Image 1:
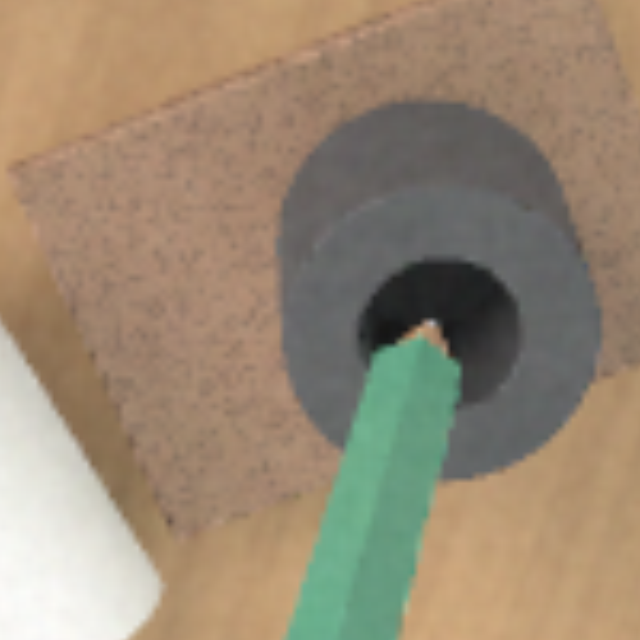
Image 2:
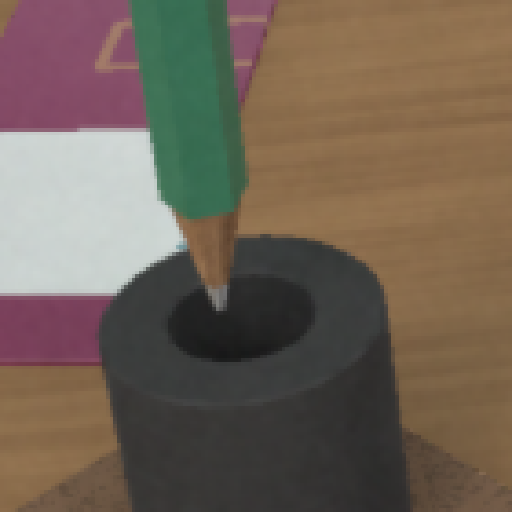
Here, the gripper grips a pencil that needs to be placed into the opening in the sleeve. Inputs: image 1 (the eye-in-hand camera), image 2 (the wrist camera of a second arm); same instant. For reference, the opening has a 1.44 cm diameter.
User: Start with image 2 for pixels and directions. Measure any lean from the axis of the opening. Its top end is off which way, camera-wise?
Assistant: Toward the camera.

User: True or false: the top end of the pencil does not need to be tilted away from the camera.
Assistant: False

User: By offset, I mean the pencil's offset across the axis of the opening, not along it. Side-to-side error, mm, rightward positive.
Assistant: -1.8 mm

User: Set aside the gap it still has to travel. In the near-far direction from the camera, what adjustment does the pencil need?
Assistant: Move it farther from the camera.

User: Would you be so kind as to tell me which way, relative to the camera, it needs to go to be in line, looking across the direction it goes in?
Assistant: Away from the camera
